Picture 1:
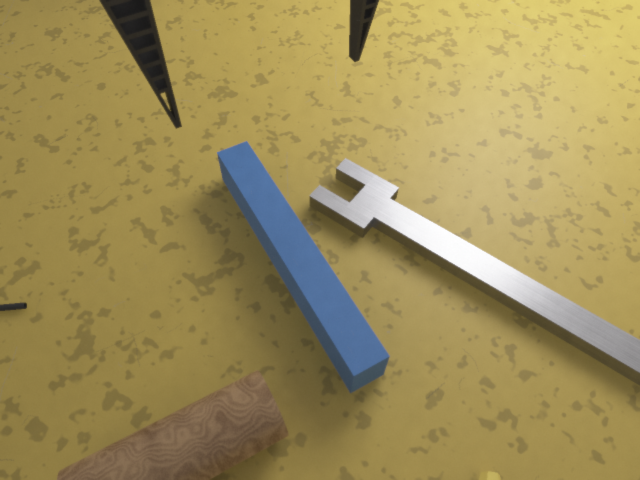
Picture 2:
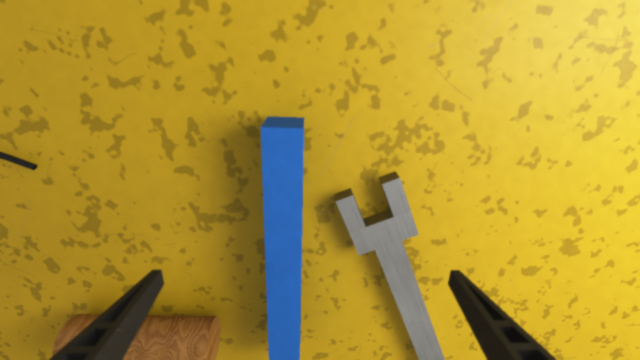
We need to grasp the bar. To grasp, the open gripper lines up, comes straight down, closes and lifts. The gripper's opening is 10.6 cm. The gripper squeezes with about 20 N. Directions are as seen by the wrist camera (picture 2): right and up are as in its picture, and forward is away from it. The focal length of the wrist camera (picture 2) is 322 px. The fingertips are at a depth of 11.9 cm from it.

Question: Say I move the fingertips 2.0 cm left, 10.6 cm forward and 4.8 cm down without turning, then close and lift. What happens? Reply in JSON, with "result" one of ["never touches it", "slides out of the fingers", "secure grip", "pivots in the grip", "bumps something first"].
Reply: {"result": "secure grip"}
